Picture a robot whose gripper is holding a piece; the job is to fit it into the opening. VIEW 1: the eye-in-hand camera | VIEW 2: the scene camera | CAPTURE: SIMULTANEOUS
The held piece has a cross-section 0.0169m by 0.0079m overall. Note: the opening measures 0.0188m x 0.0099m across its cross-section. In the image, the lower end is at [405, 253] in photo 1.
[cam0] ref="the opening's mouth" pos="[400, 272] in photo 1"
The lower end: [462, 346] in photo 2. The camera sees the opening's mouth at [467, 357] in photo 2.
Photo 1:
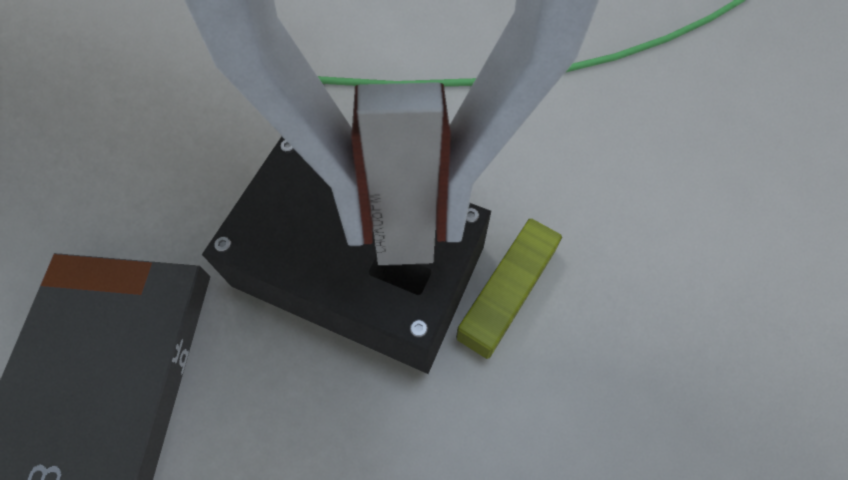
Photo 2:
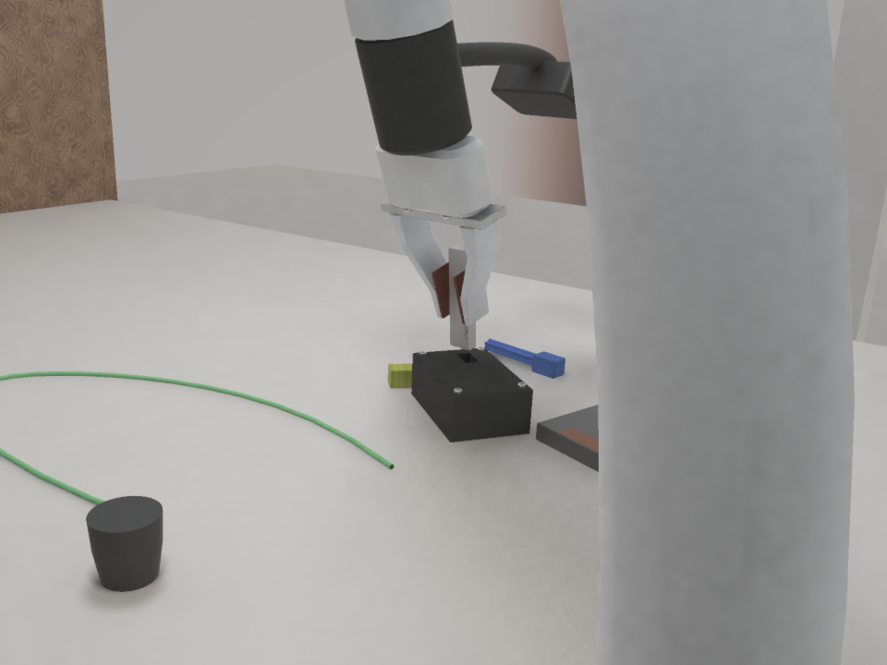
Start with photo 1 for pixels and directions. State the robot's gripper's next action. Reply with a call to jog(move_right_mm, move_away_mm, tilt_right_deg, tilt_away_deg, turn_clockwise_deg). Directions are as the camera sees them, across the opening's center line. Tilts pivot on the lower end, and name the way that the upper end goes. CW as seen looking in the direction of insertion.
jog(-2.3, -2.6, -2, -3, 27)
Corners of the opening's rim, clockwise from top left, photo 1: [380, 248], [433, 270], [420, 296], [366, 274]
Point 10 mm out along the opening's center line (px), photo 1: [398, 259]
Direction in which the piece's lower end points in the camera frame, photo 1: [-0.01, 0.49, 0.87]
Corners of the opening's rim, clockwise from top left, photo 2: [455, 353], [469, 352], [479, 361], [465, 363]
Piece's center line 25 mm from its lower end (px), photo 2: [462, 311]
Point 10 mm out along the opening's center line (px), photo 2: [468, 343]
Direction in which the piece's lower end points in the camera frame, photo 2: [0.02, 0.94, 0.33]
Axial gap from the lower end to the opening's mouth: 8 mm
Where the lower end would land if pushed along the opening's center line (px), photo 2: [462, 357]
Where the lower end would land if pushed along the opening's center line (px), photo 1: [406, 263]
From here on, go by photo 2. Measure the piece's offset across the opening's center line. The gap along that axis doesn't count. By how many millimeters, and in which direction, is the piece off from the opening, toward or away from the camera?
1 mm toward the camera
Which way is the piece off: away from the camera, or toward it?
toward
